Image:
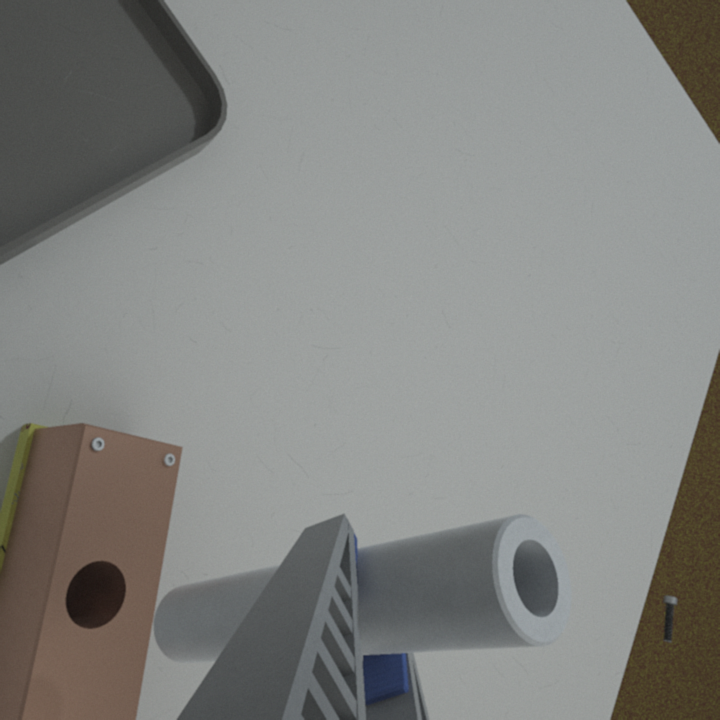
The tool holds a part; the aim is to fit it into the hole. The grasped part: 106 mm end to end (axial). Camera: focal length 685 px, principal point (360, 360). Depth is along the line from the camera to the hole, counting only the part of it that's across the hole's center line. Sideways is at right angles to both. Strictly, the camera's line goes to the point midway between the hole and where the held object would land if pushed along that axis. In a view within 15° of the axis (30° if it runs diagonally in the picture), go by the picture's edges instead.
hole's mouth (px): (96, 594)
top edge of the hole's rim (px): (106, 561)
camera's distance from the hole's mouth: 22.9 cm
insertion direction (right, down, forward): [-0.77, 0.12, 0.63]
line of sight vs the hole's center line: 31°
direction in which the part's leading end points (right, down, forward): [-0.65, 0.32, 0.68]

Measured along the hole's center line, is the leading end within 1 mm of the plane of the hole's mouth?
no
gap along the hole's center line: 45 mm
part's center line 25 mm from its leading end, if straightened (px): (254, 635)
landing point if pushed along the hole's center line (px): (94, 604)

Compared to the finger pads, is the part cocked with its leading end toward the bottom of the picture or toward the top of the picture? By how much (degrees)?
14° down

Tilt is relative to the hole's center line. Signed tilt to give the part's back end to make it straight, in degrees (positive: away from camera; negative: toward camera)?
+11°

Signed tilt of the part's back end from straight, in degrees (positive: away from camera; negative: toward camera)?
-11°

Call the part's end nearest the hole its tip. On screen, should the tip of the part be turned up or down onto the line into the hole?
up

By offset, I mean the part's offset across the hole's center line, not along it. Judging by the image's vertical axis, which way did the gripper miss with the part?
Down

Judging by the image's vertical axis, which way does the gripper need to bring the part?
Up
